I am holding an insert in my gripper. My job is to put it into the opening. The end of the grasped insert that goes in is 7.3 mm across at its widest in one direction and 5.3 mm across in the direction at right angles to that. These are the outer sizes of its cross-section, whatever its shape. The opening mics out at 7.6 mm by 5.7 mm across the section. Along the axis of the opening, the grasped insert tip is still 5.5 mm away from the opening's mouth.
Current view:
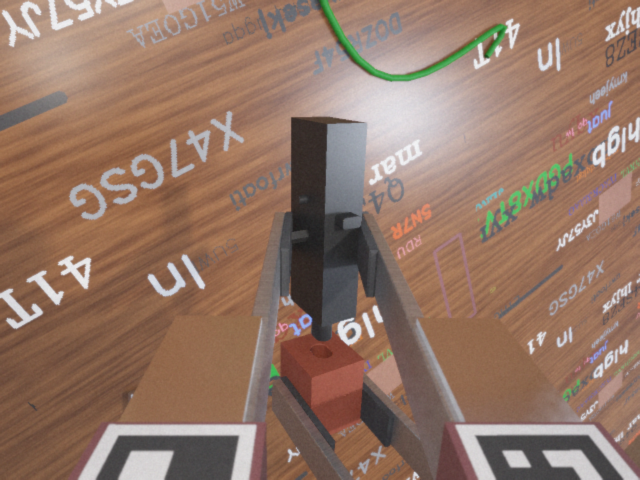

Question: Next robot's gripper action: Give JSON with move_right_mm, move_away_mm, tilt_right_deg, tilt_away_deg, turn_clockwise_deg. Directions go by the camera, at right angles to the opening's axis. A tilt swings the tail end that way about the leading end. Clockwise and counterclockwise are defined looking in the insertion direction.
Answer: {"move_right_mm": 0.1, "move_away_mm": 0.0, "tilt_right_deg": 0, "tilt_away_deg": 0, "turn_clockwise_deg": 0}
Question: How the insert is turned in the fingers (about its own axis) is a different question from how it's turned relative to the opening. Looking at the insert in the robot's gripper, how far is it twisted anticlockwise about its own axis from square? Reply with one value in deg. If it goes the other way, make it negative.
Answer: 29
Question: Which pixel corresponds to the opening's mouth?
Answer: (321,350)
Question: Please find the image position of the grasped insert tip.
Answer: (321,335)
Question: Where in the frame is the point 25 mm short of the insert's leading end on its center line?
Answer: (323,260)
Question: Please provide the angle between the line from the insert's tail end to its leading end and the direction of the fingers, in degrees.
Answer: 90
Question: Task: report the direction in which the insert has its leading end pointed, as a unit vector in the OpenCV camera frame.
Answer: [-0.02, 0.94, 0.34]
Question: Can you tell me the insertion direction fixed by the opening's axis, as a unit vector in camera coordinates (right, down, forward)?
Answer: [-0.03, 0.94, 0.34]
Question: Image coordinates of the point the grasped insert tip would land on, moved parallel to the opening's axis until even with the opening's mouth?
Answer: (320,350)
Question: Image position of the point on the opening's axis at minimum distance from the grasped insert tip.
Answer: (321,335)
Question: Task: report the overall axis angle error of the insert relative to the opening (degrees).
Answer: 0
